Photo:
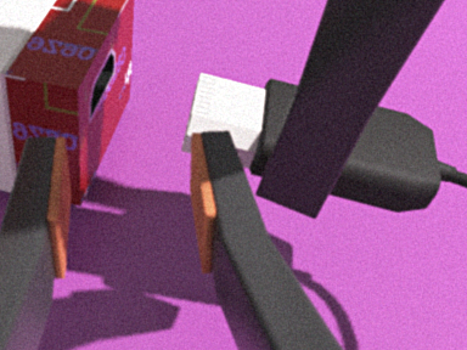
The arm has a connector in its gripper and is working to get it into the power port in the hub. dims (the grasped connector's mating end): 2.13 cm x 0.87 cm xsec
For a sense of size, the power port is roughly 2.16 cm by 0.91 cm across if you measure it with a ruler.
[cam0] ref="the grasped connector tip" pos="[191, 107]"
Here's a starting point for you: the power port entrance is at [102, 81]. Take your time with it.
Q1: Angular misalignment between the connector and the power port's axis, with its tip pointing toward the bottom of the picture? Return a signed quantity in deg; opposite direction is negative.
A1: -3
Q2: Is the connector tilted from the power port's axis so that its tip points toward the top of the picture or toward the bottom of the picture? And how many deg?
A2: up, 3 degrees
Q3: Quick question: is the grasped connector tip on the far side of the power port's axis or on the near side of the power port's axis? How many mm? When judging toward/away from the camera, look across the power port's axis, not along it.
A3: near side, 25 mm
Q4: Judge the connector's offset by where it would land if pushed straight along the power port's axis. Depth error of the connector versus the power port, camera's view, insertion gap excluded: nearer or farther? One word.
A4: nearer
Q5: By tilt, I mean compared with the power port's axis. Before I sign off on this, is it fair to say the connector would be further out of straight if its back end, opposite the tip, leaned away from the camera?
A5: Yes
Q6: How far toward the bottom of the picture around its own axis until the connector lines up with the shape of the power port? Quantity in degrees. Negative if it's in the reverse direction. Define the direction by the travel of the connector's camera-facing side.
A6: 0
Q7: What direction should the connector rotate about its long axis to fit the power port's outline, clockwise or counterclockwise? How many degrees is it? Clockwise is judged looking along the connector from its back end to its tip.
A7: 0 degrees
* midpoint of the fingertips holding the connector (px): [308, 144]
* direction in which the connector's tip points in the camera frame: [-0.97, -0.25, 0.02]
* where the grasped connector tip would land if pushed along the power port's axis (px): [77, 83]
